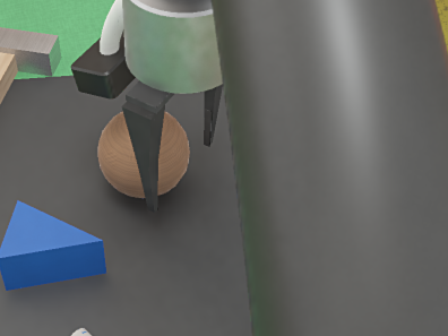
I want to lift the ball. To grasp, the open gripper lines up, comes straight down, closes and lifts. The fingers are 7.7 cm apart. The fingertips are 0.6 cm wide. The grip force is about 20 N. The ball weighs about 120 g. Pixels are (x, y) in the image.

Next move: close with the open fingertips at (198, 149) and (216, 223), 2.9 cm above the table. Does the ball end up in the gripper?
No.
